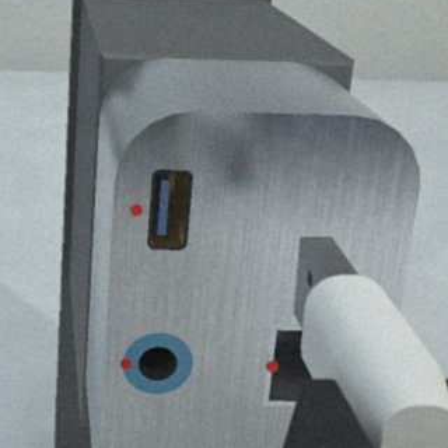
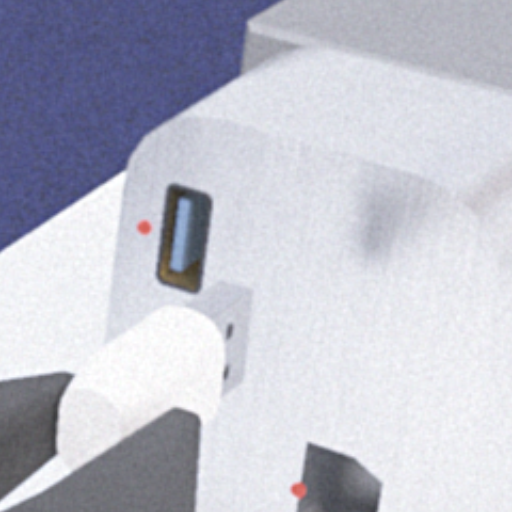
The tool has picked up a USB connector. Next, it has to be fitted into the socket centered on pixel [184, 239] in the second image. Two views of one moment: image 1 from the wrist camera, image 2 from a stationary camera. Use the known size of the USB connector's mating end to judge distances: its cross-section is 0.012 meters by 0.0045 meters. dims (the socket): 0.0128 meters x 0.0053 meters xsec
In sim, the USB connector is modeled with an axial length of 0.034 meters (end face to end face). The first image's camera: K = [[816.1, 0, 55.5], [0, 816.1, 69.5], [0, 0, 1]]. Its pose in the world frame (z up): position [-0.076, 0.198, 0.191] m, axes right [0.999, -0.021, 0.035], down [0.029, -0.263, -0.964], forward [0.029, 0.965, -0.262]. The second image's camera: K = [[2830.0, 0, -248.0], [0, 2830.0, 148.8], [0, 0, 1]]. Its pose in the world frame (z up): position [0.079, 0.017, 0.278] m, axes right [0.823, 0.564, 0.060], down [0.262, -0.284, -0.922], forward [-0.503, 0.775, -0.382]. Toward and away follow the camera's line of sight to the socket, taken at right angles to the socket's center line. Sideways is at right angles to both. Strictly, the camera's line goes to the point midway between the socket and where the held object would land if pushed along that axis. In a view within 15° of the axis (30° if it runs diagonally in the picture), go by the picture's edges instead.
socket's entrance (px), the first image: [169, 210]
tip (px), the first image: [312, 275]
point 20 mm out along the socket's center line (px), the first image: [192, 272]
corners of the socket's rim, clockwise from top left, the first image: [156, 173], [189, 174], [183, 246], [151, 245]
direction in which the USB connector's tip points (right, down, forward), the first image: [0.00, -0.26, 0.97]
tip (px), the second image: [232, 330]
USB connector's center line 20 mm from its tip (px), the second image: [151, 389]
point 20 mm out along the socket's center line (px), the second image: [109, 290]
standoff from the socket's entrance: 0.0208 m
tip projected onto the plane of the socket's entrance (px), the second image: [305, 273]
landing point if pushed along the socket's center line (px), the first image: [270, 210]
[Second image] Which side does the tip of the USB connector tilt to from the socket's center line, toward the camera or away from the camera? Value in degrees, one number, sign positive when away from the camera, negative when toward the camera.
-1
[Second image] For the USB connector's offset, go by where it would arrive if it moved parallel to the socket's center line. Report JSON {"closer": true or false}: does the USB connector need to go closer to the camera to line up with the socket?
{"closer": false}
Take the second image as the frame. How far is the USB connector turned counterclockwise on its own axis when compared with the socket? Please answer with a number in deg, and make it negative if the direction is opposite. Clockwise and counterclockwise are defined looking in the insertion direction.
2
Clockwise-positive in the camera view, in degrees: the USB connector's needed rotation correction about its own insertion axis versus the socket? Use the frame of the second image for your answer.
2°
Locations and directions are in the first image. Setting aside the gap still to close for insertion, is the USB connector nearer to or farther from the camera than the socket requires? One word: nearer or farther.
farther
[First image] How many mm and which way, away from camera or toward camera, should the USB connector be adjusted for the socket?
7.7 mm toward the camera.
